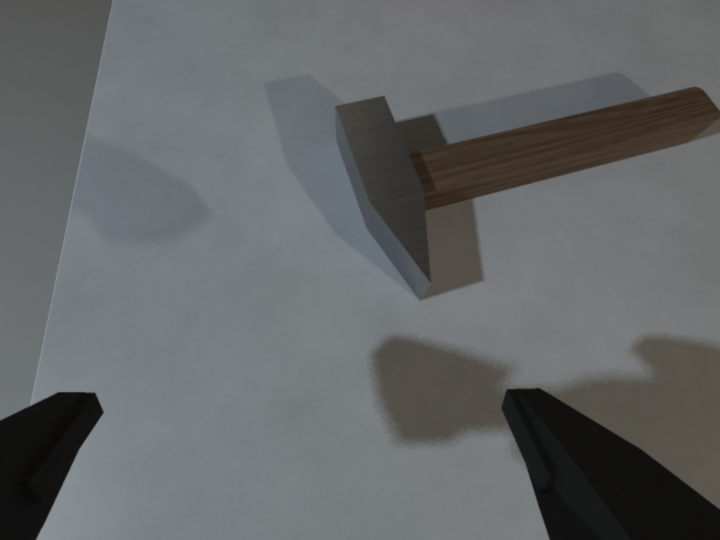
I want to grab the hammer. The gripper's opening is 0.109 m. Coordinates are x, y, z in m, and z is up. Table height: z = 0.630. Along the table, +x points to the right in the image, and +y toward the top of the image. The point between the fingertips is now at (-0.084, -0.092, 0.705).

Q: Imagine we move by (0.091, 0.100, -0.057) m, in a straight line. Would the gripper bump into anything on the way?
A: Yes.

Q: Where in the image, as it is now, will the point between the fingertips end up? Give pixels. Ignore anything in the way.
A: (503, 197)

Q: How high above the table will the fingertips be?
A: 0.018 m

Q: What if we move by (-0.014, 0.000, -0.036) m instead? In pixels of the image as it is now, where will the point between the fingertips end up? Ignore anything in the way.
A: (276, 403)

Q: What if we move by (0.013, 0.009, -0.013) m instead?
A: (351, 371)
